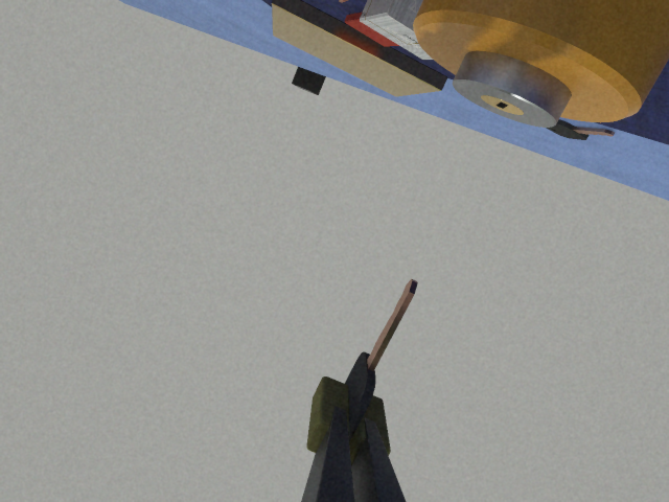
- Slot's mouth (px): (502, 105)
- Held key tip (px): (414, 280)
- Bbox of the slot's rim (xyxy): [495, 101, 508, 108]
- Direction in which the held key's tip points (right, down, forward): [0.42, -0.88, -0.22]
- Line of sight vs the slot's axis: 79 degrees
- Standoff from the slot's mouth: 55.9 mm
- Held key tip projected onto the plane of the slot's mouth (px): (504, 103)
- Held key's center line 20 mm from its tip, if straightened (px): (386, 336)
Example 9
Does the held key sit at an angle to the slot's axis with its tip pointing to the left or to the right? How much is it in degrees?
1 degree right
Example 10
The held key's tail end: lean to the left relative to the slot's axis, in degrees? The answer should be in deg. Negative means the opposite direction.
1
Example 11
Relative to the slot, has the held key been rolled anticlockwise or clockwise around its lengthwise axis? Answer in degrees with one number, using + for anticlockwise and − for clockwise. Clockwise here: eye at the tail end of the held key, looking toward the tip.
-8
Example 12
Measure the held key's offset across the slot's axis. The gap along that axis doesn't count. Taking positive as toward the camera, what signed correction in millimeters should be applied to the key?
-2.9 mm
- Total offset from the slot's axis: 2.9 mm
